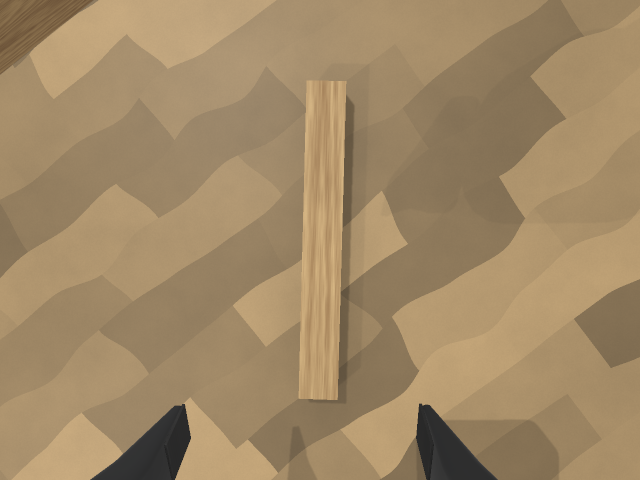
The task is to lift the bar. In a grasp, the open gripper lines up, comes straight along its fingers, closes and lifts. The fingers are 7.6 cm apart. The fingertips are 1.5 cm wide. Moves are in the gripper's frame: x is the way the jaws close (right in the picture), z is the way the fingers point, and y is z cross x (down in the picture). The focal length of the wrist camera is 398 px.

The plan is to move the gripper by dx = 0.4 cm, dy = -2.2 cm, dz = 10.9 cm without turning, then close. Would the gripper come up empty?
No.

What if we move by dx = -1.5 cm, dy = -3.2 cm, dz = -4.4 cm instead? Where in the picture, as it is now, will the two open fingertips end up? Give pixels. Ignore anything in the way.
[23, 470] and [400, 471]

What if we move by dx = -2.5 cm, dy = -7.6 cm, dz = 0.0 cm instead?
[56, 203] and [341, 199]

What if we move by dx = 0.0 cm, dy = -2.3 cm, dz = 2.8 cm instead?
[204, 315] and [405, 313]

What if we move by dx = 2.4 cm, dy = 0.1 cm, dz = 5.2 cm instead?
[278, 333] and [446, 332]

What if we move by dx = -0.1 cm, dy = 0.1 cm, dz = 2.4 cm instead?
[205, 375] and [400, 374]

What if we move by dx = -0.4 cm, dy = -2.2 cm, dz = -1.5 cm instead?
[144, 402] and [420, 401]

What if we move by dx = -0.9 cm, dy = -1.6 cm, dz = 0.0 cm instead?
[153, 381] and [392, 381]
